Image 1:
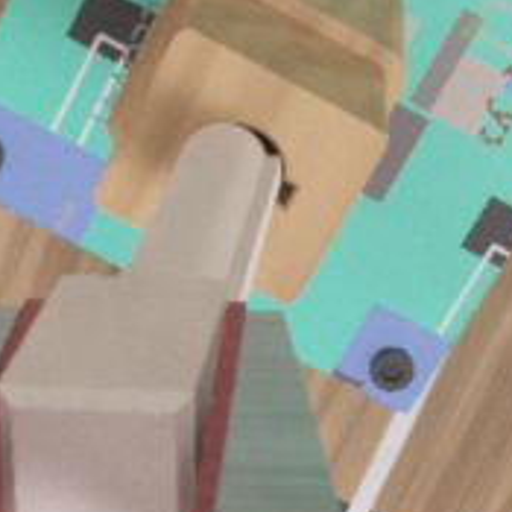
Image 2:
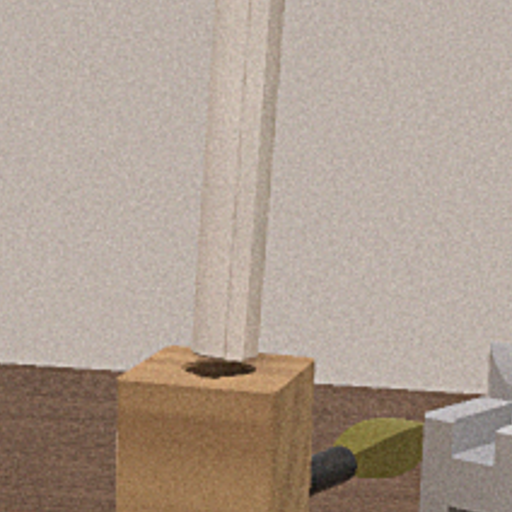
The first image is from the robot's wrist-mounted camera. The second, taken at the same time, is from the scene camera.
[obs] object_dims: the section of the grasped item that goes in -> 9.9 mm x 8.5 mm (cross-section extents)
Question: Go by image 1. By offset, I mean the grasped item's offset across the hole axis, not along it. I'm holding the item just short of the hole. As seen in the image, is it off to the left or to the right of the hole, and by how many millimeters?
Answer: To the left, 2 mm

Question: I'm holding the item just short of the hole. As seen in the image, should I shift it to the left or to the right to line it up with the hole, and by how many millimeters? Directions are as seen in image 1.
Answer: To the right, 2 mm

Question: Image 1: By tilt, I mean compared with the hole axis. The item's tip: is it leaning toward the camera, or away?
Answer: away

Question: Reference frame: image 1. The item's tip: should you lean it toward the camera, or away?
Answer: toward

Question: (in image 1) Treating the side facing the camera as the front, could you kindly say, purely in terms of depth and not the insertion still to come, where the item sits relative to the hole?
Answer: In front of it

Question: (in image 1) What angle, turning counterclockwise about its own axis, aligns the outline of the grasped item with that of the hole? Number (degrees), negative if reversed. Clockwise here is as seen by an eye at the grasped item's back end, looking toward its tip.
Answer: -28

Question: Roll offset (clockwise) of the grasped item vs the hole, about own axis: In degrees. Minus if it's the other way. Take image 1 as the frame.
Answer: -28
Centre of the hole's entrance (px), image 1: [238, 170]
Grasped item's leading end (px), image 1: [223, 165]
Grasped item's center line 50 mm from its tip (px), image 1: [155, 335]
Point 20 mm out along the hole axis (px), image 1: [222, 238]
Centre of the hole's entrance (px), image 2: [218, 368]
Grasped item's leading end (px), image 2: [224, 354]
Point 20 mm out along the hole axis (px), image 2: [223, 209]
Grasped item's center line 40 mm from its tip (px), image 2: [247, 29]
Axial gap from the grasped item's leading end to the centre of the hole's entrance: 1 mm
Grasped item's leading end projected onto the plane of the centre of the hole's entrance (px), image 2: [224, 366]
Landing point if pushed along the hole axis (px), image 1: [225, 160]
